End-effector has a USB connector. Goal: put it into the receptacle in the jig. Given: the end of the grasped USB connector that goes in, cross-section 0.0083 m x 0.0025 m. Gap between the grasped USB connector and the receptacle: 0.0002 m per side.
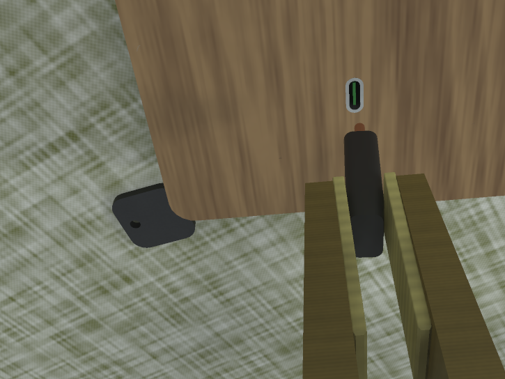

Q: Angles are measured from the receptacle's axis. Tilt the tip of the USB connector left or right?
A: Left
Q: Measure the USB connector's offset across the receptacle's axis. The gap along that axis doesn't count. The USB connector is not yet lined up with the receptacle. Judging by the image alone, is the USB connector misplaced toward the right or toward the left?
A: Toward the left
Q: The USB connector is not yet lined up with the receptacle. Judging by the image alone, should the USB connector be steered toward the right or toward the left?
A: Toward the right
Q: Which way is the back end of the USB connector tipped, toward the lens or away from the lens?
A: Toward the lens
